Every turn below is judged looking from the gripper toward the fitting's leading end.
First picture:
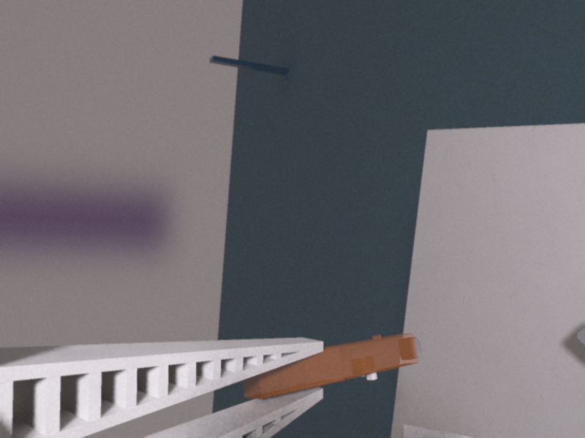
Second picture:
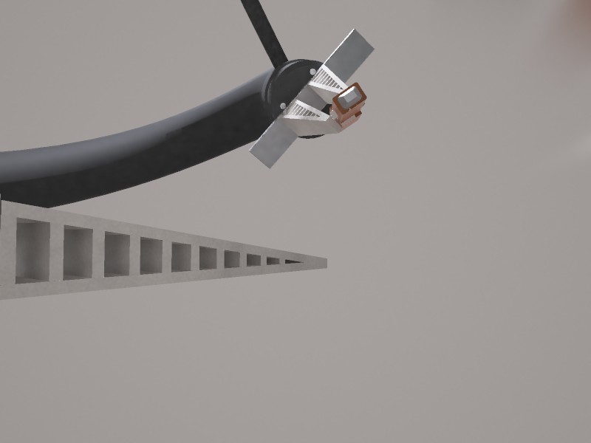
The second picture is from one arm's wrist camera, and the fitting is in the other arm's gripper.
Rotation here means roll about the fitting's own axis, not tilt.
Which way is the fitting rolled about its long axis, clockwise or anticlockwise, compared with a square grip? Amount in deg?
14 degrees anticlockwise
